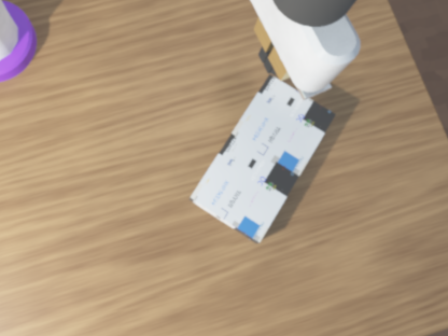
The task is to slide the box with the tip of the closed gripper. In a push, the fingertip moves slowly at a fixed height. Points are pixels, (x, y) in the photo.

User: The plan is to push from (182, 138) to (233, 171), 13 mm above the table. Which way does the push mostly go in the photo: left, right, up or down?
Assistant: right

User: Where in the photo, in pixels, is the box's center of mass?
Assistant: (262, 156)

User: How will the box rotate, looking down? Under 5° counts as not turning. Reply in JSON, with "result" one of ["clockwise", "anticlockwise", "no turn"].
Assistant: {"result": "anticlockwise"}
